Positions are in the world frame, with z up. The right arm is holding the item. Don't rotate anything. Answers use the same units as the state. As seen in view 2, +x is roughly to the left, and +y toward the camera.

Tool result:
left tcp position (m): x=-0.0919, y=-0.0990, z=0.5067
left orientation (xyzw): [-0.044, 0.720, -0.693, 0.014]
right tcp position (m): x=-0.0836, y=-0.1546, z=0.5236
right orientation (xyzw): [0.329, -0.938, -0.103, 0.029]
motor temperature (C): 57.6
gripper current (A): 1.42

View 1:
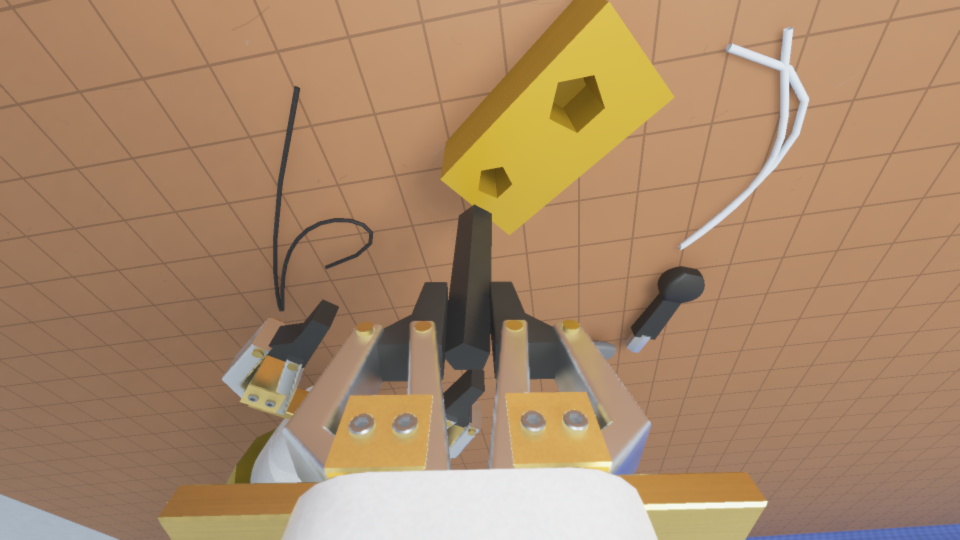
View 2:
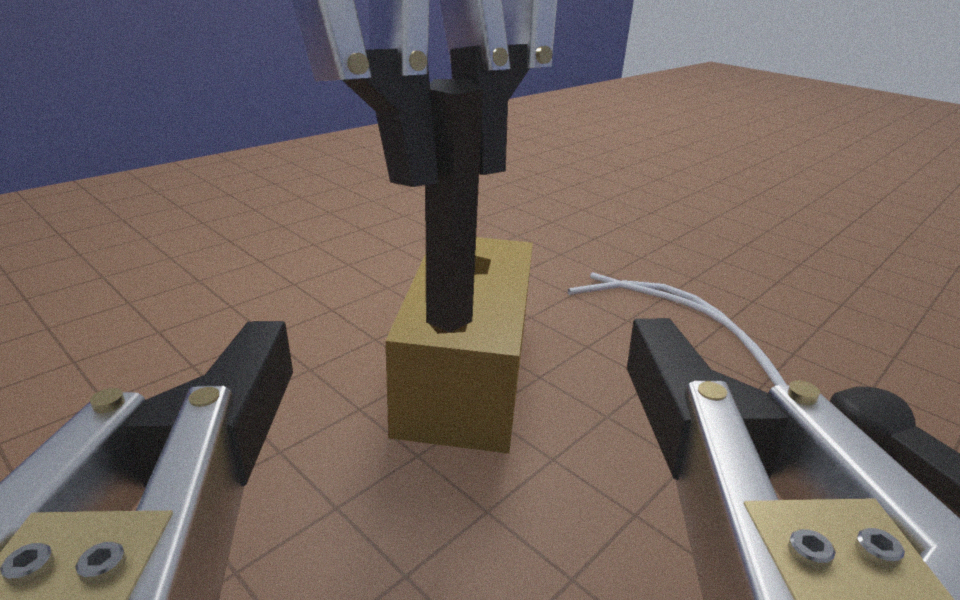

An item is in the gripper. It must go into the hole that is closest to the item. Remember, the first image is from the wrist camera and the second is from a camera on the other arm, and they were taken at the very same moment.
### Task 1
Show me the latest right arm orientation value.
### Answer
[0.329, -0.938, -0.103, 0.029]
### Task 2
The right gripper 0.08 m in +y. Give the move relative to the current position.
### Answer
x=0.0000, y=0.0800, z=0.0000
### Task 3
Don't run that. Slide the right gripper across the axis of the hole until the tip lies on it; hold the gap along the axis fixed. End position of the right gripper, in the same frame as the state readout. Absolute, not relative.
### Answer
x=-0.0824, y=-0.1689, z=0.5236
